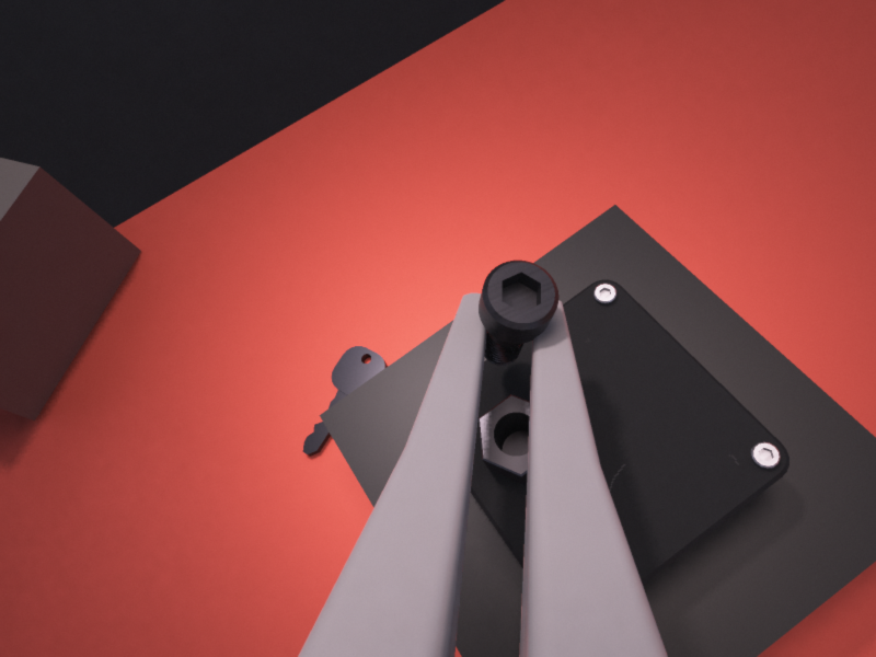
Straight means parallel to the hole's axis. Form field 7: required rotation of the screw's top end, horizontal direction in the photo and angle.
Left, 13°
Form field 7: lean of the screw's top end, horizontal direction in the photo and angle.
Right, 13°
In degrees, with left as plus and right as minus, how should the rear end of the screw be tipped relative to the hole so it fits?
+13°
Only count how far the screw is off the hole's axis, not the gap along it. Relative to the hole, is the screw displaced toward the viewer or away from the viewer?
Away from the viewer
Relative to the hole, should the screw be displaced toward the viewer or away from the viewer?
Toward the viewer
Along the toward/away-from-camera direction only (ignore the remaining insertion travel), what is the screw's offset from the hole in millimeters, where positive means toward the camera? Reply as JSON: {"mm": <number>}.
{"mm": -22}
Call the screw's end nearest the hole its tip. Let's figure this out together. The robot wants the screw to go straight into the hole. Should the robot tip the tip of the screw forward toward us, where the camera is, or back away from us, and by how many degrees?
Forward toward us, 7 degrees.
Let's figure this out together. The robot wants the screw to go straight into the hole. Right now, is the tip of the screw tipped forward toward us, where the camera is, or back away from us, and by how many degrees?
Back away from us, 7 degrees.
